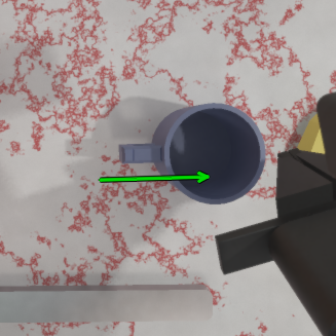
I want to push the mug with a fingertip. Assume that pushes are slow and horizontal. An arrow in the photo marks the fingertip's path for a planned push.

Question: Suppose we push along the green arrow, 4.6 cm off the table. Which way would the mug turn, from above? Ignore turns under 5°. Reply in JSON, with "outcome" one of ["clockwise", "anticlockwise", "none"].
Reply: {"outcome": "anticlockwise"}
